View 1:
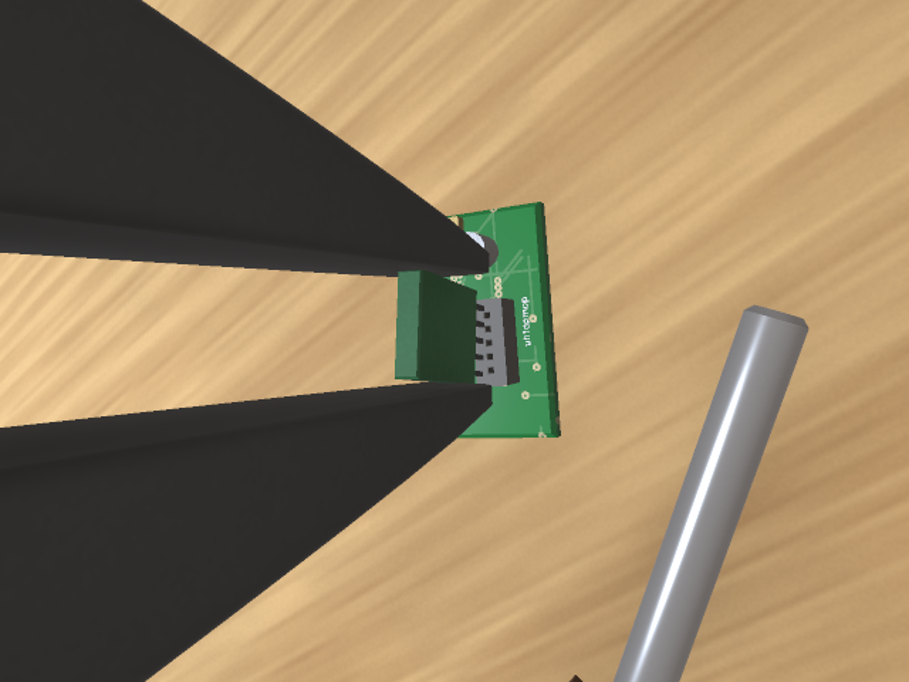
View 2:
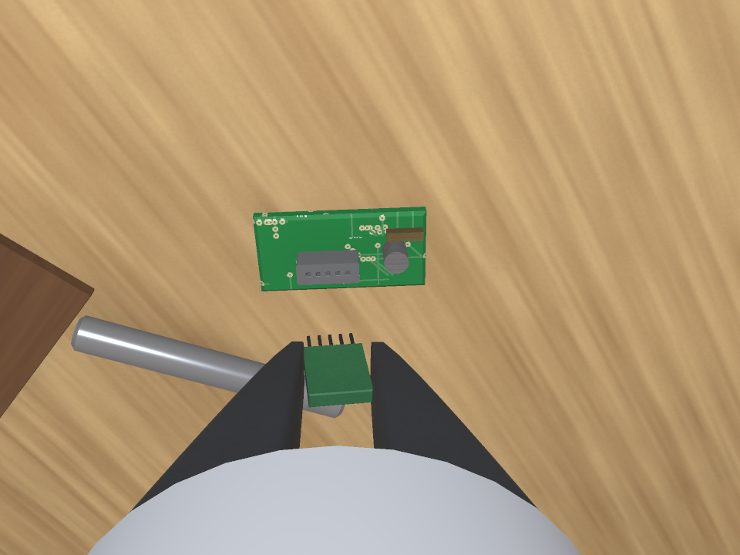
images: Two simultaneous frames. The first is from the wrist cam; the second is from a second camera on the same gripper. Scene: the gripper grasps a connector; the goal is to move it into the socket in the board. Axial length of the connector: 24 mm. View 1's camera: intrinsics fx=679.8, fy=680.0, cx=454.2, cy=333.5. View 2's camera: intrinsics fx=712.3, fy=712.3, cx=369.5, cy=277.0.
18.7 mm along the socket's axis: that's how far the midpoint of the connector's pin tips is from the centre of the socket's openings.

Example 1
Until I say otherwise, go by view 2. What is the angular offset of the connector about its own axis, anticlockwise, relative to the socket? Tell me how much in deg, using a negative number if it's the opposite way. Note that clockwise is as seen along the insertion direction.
-3
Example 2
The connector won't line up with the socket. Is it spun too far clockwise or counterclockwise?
It's spun 3° too far clockwise.
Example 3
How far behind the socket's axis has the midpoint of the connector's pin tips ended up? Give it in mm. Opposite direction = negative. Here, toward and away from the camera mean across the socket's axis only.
6.1
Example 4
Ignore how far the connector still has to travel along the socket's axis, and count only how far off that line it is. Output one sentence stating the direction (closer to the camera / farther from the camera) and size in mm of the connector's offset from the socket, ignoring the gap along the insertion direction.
The connector is 6.1 mm farther from the camera.
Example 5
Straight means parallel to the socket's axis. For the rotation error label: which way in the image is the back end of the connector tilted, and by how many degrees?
Right, 7°
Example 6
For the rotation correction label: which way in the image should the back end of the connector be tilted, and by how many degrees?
Left, 7°
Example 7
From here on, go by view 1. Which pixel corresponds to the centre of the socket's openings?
[489, 342]
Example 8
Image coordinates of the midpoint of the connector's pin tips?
[481, 341]
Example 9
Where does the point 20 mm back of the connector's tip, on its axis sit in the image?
[420, 326]
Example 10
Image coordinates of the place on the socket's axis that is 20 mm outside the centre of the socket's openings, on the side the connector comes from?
[442, 346]
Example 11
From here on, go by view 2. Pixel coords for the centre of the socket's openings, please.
[327, 274]
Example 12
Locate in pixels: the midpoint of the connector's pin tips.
[329, 335]
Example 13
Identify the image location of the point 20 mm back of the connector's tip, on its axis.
[339, 388]
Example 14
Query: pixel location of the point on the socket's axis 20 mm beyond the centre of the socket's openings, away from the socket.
[326, 317]
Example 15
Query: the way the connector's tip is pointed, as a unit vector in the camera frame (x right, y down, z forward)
[-0.15, -0.50, 0.85]
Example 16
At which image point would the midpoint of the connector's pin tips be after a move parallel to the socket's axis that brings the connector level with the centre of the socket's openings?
[330, 294]
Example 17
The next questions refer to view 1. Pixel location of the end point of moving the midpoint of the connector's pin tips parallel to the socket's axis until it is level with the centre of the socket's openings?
[520, 338]
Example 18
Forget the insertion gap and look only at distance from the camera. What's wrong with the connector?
Too close to the camera.
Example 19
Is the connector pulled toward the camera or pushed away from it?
pulled
